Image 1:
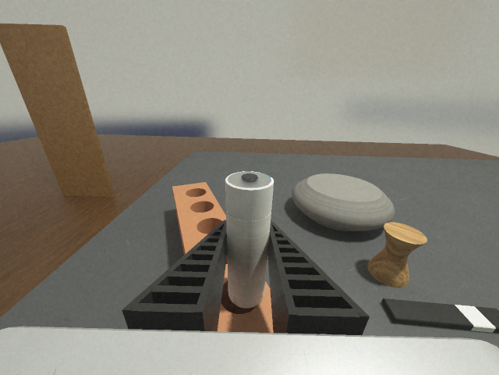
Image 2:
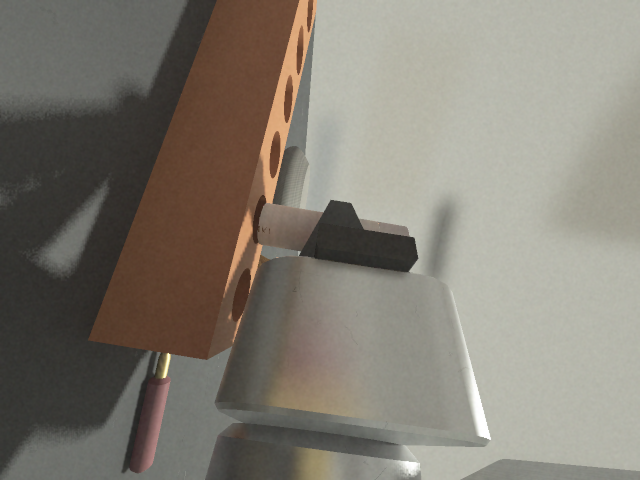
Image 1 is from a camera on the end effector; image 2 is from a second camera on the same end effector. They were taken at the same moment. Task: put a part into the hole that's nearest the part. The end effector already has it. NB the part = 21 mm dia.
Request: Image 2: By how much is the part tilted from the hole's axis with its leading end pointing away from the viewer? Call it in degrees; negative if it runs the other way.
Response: 0
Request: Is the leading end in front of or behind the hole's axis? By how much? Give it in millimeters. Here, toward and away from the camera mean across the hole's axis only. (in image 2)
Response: 3.2 mm behind
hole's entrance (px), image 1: [240, 293]
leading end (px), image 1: [246, 291]
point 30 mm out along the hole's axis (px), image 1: [240, 253]
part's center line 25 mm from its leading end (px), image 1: [247, 258]
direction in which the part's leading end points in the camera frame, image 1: [-0.03, 0.91, 0.41]
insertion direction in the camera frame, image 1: [-0.03, 0.91, 0.41]
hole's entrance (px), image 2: [260, 219]
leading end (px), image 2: [263, 223]
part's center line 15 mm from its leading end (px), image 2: [293, 228]
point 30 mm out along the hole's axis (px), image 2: [321, 229]
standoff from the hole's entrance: 1.1 mm
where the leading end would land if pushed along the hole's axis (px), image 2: [261, 223]
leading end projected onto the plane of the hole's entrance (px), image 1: [246, 292]
